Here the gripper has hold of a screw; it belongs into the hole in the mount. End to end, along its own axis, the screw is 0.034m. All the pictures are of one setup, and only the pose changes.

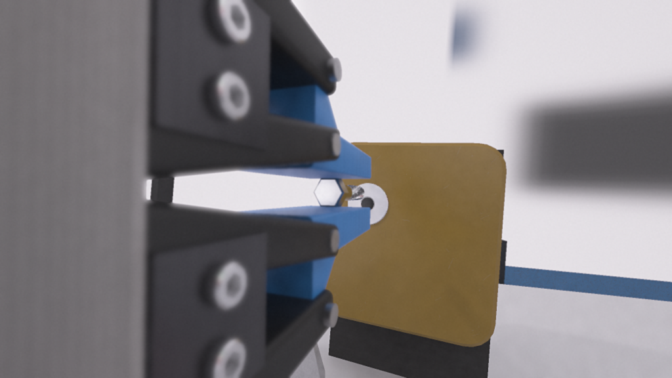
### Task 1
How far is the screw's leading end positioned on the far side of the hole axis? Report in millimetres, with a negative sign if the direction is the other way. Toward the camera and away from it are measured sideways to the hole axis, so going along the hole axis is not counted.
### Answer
-4
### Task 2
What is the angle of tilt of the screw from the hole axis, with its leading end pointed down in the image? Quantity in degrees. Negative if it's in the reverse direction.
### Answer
-2
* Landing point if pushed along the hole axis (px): [375, 195]

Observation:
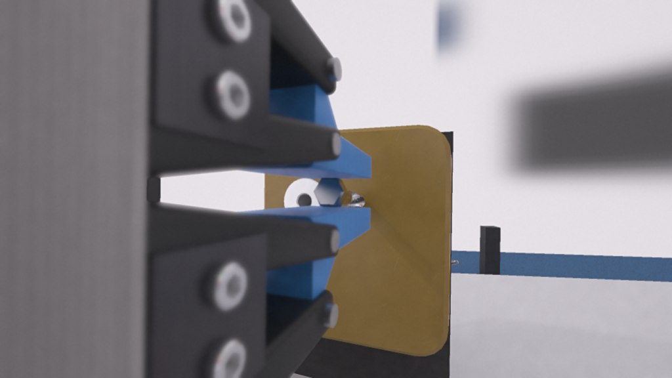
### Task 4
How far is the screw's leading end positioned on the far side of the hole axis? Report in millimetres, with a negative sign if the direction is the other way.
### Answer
-26
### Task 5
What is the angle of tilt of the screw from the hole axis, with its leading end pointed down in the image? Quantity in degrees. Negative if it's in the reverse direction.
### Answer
7
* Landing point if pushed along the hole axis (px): [359, 201]

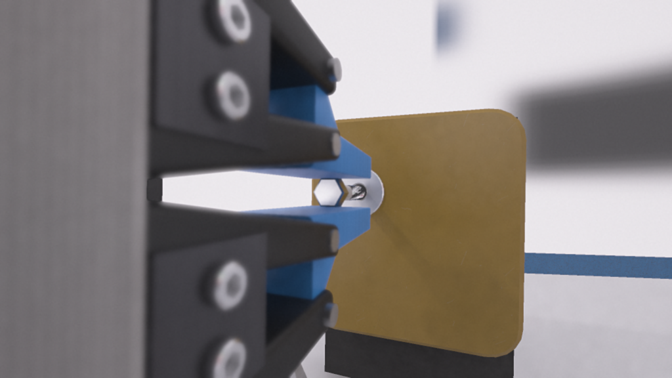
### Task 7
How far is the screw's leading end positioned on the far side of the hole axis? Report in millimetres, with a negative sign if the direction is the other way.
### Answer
0
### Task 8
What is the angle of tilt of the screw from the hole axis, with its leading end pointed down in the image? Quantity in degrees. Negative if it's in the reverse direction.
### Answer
0
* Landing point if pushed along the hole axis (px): [359, 192]

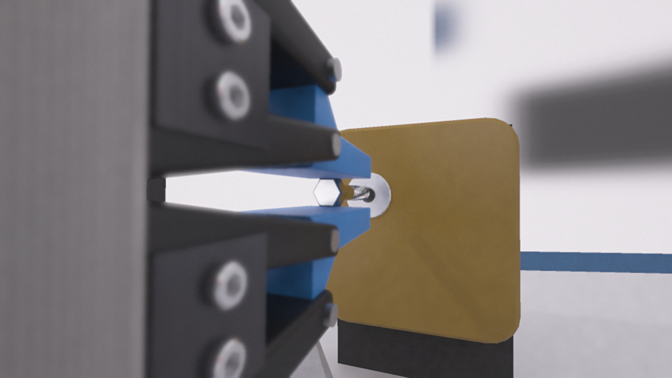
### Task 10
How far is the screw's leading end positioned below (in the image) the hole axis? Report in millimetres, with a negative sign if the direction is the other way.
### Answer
-1
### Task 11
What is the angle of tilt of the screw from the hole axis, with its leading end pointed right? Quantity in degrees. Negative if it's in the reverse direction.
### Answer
5
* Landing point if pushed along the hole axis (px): [371, 193]

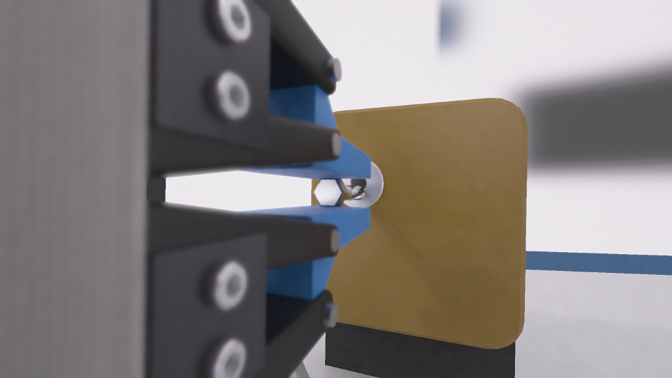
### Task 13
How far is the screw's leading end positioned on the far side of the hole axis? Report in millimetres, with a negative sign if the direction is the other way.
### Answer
0
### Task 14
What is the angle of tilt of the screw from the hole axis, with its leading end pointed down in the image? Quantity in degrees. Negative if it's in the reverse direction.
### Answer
0
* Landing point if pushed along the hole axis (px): [358, 192]

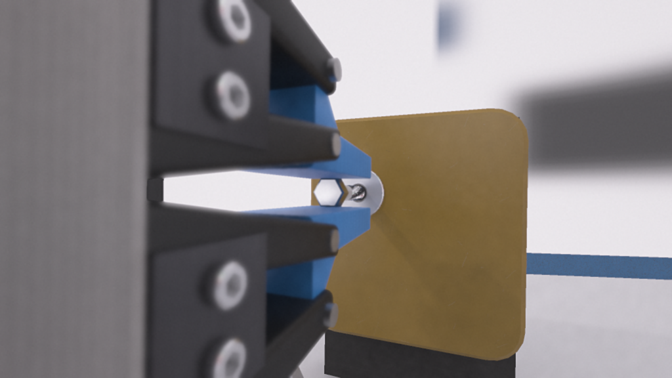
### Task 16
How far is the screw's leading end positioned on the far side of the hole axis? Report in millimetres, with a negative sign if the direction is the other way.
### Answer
0
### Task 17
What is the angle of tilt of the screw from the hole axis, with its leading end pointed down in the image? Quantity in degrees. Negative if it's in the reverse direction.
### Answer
0
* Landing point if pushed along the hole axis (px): [358, 192]

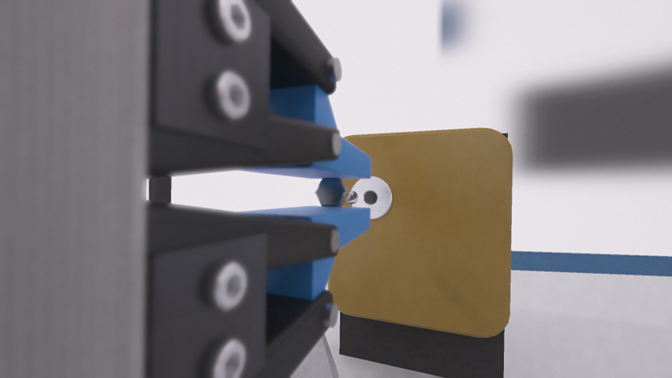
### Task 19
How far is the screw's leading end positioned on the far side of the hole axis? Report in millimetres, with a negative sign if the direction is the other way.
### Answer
1
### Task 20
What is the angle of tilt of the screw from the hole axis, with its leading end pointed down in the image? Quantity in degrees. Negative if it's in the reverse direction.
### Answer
3
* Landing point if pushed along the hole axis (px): [367, 196]

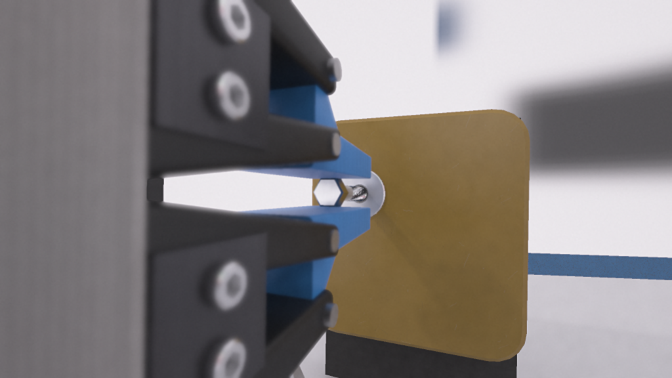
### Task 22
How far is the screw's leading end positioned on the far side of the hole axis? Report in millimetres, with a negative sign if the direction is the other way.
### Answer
0
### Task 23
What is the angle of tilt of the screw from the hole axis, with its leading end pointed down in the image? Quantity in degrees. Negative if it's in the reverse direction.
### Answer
1
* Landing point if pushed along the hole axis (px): [360, 193]
